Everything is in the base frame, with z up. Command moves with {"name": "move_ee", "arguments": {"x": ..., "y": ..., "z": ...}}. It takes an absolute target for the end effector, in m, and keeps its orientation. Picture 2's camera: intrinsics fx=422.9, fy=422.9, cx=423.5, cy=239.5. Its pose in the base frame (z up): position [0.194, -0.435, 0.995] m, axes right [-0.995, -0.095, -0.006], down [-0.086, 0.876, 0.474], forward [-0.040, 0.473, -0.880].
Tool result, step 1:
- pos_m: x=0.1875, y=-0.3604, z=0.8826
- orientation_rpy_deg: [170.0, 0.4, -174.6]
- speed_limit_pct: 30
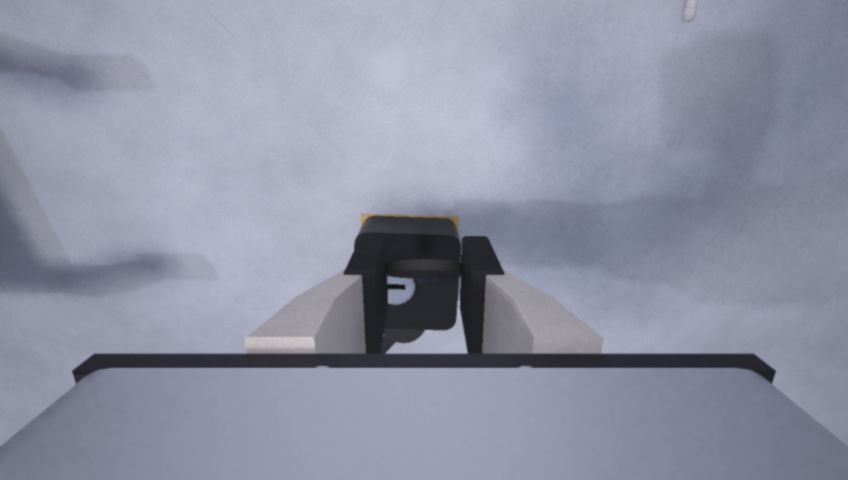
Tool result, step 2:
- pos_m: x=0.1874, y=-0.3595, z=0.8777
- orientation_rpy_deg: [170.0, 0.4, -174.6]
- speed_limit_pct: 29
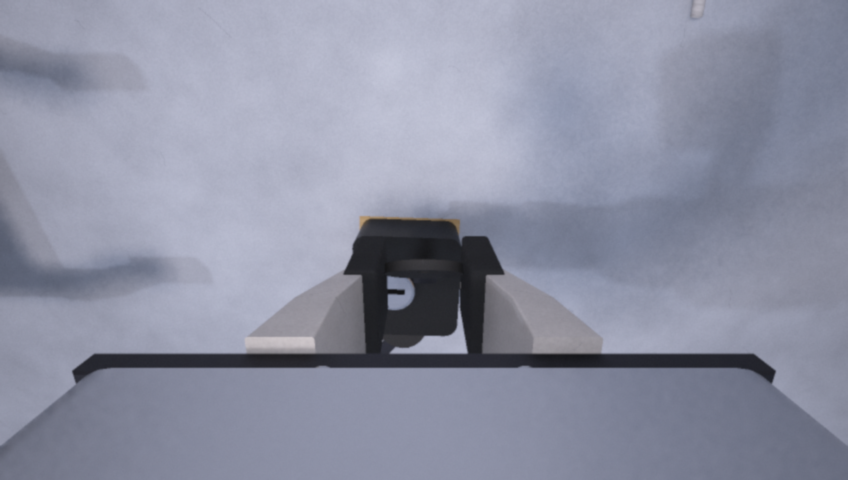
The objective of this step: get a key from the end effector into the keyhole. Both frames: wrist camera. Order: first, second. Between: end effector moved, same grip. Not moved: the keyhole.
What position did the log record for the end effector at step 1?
x=0.1875, y=-0.3604, z=0.8826
